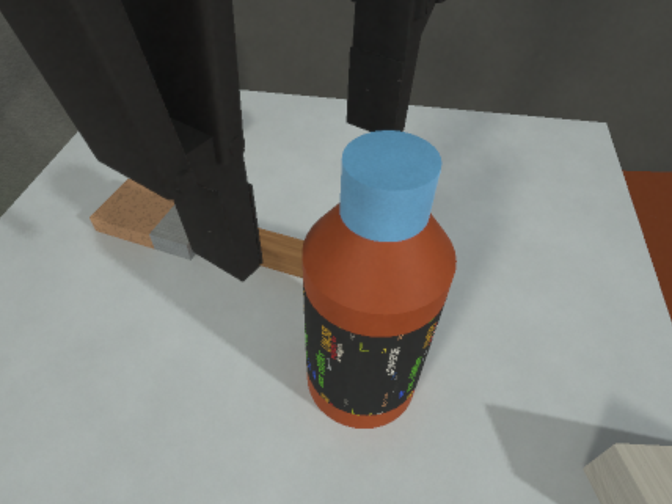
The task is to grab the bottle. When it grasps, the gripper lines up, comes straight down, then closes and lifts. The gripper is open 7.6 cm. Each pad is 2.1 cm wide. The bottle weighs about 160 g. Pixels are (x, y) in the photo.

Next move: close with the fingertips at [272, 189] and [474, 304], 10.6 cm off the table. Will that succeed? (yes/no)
yes
